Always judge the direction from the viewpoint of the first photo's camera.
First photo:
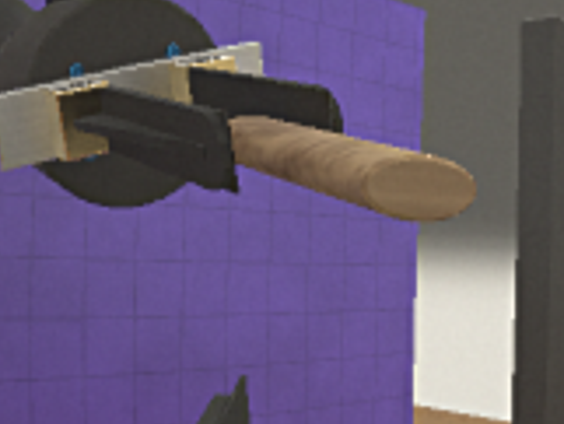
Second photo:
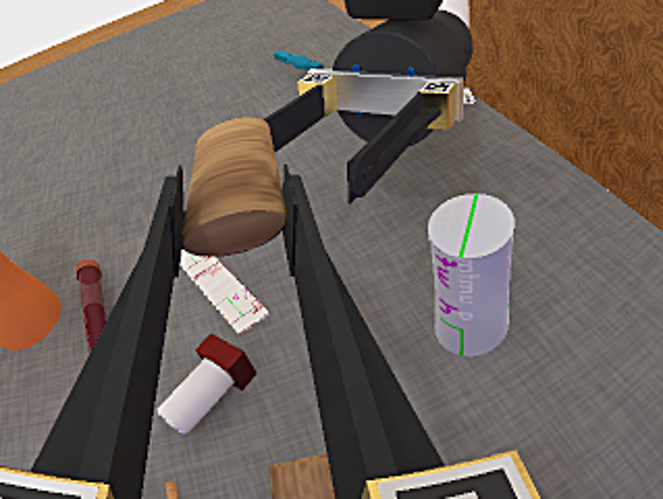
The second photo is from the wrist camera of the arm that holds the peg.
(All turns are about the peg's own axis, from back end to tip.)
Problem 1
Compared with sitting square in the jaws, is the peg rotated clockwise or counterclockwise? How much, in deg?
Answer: 18 degrees clockwise
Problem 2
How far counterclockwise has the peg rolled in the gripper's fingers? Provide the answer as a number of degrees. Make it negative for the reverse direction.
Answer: -18
